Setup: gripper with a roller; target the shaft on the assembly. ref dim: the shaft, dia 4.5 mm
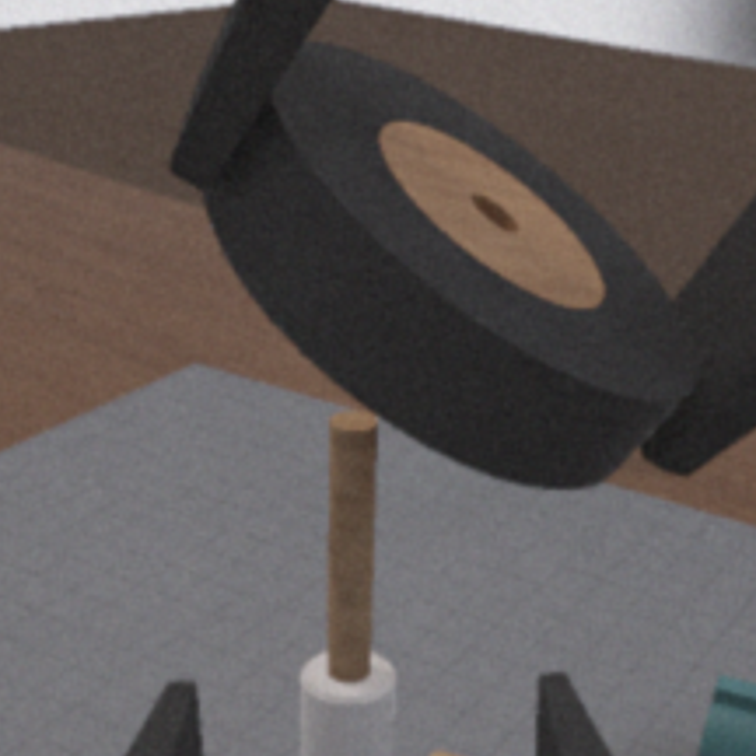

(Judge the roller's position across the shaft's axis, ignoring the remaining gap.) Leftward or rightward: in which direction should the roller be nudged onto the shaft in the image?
Leftward

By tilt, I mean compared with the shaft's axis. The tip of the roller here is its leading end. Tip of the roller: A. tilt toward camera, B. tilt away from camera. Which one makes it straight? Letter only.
A

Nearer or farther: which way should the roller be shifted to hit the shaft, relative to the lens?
Farther

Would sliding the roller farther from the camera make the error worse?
No

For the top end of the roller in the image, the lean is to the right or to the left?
right
